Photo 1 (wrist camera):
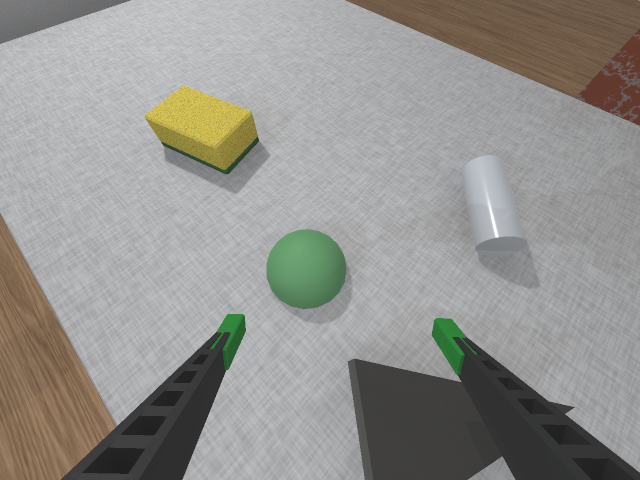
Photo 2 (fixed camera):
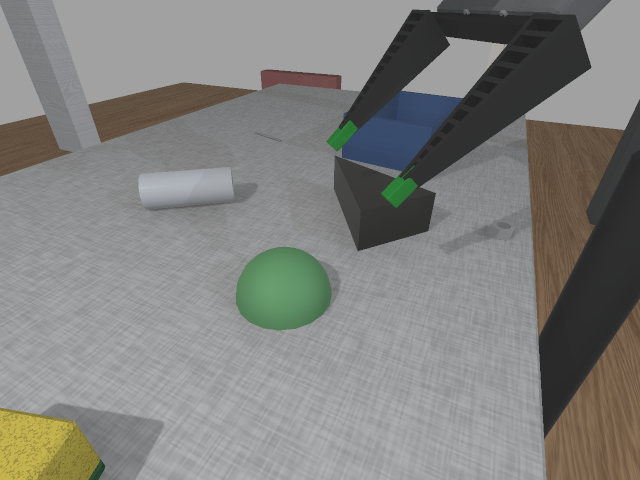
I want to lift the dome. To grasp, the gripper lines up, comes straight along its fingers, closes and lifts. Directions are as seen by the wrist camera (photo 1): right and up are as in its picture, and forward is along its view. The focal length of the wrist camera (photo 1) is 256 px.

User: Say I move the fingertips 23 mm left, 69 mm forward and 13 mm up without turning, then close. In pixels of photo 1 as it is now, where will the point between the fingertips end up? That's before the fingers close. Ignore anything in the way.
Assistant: [302, 277]

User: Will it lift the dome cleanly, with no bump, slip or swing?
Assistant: No
